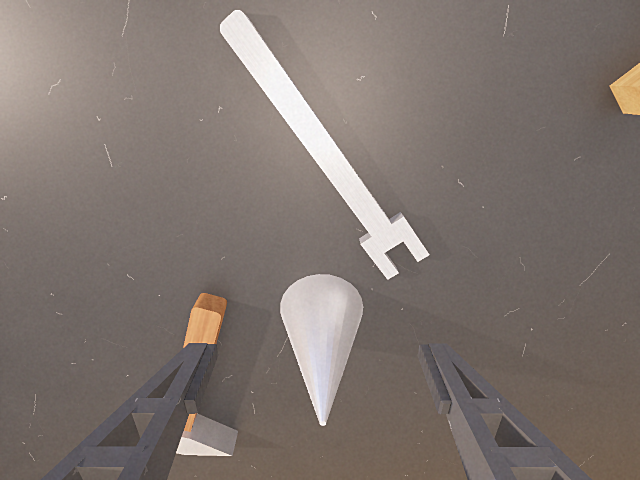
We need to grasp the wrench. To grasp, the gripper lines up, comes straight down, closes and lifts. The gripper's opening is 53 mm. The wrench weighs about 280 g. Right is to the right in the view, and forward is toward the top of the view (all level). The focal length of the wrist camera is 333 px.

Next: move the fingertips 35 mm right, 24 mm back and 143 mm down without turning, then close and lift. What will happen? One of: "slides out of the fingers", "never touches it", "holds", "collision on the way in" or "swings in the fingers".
never touches it
